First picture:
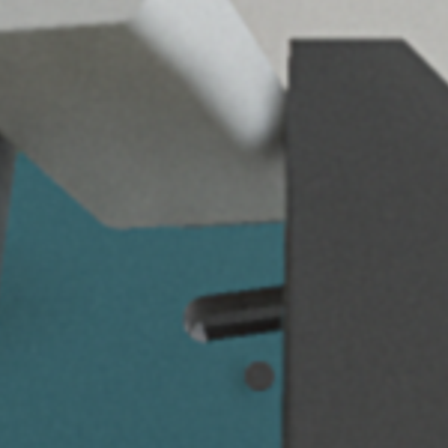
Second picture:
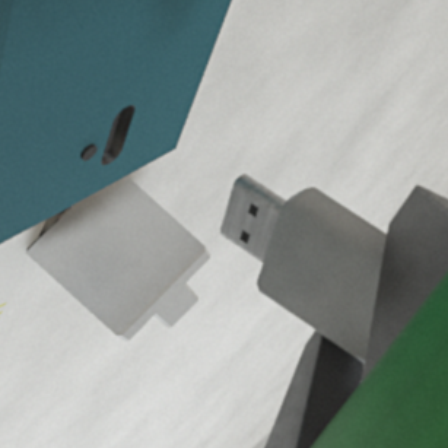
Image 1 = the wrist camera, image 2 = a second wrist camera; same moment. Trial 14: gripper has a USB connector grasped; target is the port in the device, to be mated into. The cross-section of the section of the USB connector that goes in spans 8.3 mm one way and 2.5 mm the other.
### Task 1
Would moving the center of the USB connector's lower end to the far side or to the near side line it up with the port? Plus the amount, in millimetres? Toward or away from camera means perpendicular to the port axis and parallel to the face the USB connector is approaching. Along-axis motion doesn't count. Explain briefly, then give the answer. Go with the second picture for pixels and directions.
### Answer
The second picture: leading end at (231, 204), port at (117, 135)
The first picture: leading end at (233, 207), port at (250, 312)
Let g be the gap along the axis, d the offset away from the second picture's camera, and s the offset downward in the second picture
s ≈ -2.8 mm
In the second picture it looks 13.2 mm out along the axis: 0.92 g + 0.39 d = 13.2
In the first picture it looks -0.1 mm across the axis (right is positive): 0.76 d + 0.65 s = -0.1
Solving: g = 13.4 mm, d = 2.3 mm
Final answer: 2.3 mm to the near side
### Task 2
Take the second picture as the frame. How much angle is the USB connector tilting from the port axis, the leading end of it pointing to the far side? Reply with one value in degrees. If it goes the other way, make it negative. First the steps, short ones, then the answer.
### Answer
If it were straight, the USB connector would be seen about 73° from end-on
It's seen about 67° from end-on
Its tail end leans 73 - 67 = 6° to the near side, so its leading end points to the far side
Final answer: 6
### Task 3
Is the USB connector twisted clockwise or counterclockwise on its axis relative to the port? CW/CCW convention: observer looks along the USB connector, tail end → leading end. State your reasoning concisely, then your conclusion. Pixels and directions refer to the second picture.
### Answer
Across its leading end, its midline runs from (222, 233) to (240, 173)
Matched to the port, that would run from (226, 231) to (237, 175)
So it's rolled about 8° clockwise
Final answer: Clockwise
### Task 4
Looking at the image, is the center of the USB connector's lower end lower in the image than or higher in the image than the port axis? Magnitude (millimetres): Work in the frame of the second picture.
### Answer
2.8 mm higher
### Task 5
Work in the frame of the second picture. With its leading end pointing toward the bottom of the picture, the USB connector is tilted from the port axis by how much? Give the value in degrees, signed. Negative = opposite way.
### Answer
8
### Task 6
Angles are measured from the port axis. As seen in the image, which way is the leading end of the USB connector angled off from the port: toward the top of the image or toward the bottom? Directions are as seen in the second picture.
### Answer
bottom
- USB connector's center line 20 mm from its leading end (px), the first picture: (146, 107)
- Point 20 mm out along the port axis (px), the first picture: (238, 235)
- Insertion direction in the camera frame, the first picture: [0.00, 0.27, 0.96]
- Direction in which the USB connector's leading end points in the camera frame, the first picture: [0.18, 0.26, 0.95]
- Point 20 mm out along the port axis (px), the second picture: (255, 259)
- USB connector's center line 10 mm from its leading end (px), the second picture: (305, 252)
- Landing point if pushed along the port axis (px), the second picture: (141, 123)
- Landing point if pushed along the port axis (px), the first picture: (241, 261)
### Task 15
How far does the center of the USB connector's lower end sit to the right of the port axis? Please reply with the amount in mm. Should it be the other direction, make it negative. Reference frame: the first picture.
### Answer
-0.6
